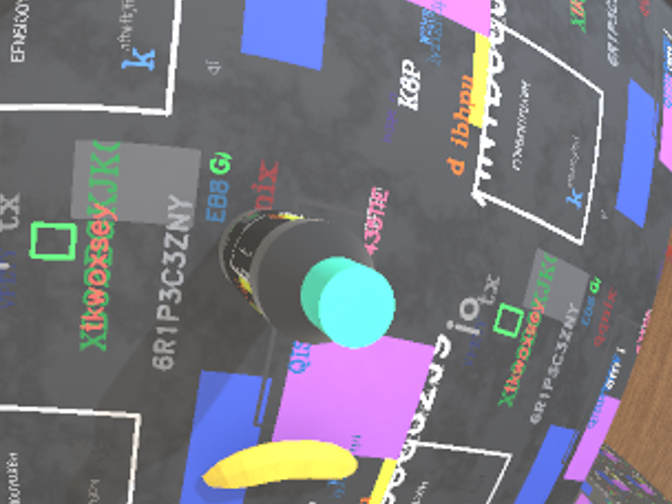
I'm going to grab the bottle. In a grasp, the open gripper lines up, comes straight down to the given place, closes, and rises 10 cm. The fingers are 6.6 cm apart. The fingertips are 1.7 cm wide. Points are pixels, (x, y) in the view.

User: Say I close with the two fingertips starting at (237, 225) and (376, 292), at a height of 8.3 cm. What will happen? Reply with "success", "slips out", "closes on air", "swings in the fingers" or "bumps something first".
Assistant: success
